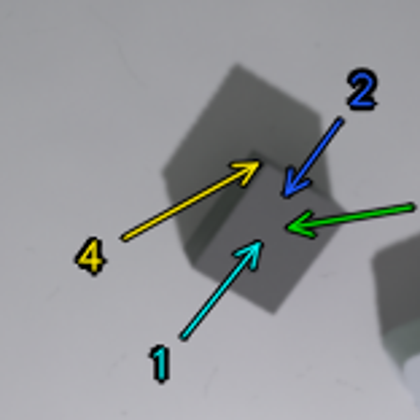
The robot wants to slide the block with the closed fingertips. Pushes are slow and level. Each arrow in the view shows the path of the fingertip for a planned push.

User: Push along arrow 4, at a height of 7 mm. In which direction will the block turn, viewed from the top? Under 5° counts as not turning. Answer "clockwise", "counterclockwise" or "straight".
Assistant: clockwise
